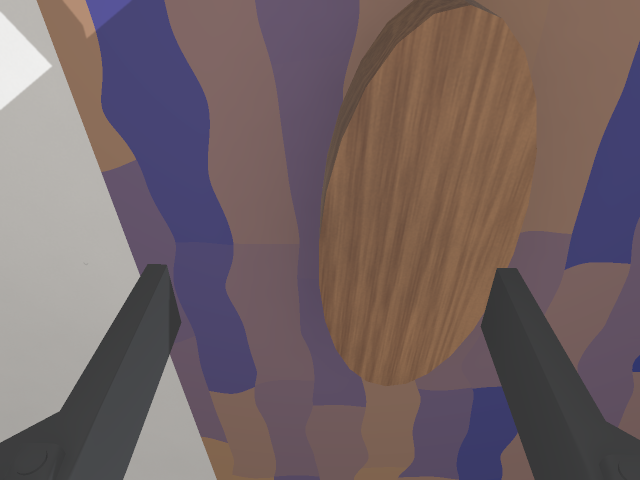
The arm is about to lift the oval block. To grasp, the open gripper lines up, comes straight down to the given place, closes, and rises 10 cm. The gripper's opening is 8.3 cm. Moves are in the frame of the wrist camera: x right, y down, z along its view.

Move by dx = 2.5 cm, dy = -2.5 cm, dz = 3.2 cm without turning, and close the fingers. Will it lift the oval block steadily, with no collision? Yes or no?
Yes
